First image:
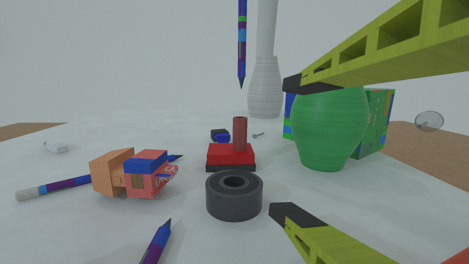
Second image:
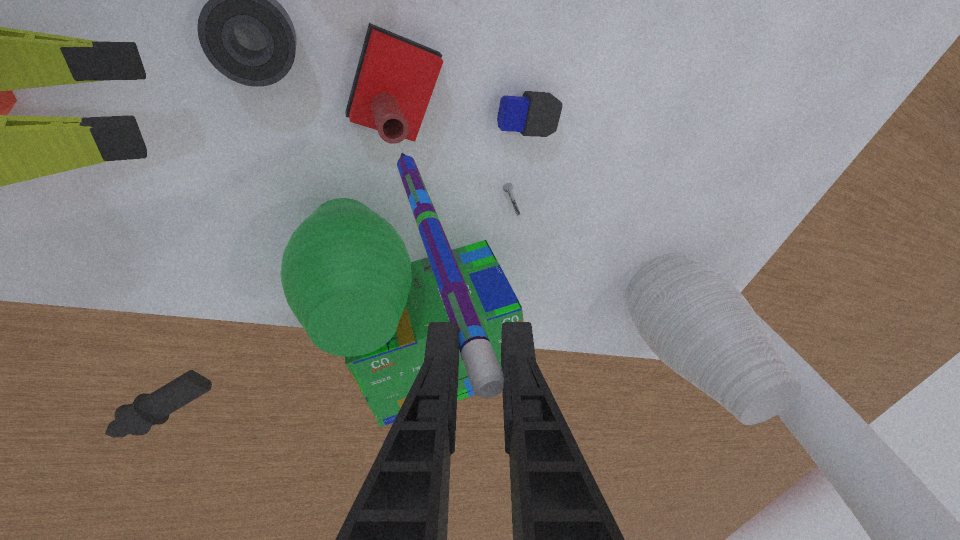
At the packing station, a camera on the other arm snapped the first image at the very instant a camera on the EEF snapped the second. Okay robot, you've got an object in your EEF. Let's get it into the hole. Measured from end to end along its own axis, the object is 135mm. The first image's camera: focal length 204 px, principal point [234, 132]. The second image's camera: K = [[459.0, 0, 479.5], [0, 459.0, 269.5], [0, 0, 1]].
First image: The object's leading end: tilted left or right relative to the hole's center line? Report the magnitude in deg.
0 degrees
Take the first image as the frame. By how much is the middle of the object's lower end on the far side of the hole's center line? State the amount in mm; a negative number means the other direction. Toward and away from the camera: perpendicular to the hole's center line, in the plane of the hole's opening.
0.4
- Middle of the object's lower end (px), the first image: [241, 89]
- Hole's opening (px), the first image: [240, 117]
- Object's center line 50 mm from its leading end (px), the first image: [242, 33]
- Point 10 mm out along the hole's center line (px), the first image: [240, 107]
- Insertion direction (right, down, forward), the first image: [-0.01, 0.97, 0.25]
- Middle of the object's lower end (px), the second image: [402, 153]
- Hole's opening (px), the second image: [393, 129]
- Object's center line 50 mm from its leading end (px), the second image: [422, 208]
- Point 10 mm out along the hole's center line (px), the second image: [396, 136]
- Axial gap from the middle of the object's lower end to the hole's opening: 28.1 mm
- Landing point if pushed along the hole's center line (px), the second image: [393, 130]
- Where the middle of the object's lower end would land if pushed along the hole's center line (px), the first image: [240, 117]
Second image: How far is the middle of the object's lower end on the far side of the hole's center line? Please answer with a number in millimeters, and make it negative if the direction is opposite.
0.8
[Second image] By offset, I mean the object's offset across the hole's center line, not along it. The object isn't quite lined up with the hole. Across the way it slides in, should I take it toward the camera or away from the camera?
toward
